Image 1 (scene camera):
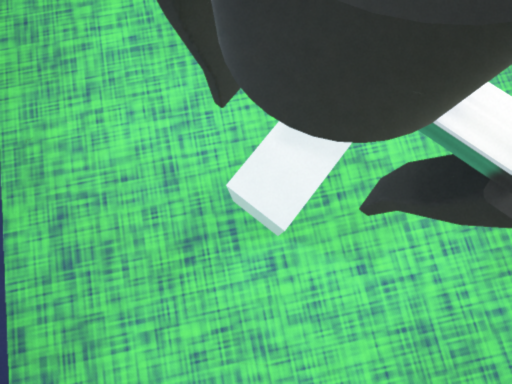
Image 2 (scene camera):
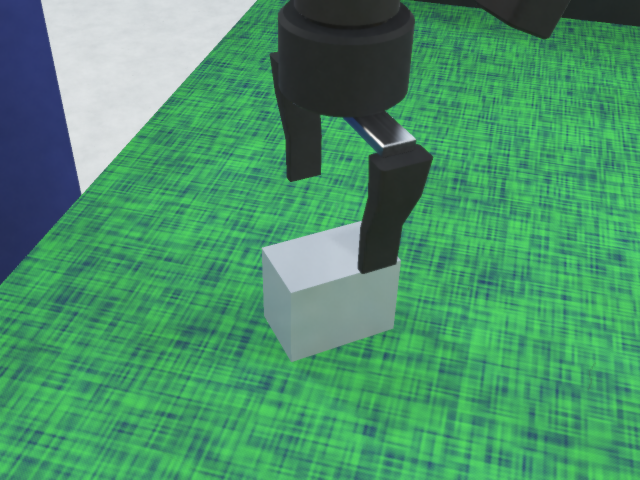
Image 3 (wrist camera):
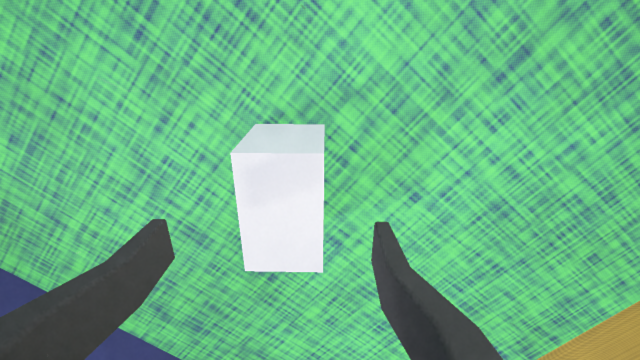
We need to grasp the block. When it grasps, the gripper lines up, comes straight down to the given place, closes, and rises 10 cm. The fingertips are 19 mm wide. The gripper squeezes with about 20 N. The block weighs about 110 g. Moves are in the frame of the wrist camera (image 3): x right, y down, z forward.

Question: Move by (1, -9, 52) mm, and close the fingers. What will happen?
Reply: It's held firmly, and lifts cleanly.

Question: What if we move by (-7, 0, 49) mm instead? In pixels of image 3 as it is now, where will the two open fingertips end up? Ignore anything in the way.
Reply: (202, 221) and (345, 223)

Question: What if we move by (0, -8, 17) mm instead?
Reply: (189, 214) and (366, 217)

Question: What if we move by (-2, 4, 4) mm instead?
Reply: (171, 248) and (367, 251)

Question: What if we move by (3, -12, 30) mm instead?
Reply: (207, 202) and (369, 204)

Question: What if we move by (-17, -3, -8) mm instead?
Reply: (115, 236) and (330, 239)

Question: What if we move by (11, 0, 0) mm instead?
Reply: (198, 239) and (400, 242)

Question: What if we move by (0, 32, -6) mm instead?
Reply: (162, 328) and (375, 331)

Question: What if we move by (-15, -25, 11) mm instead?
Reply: (147, 176) and (332, 178)
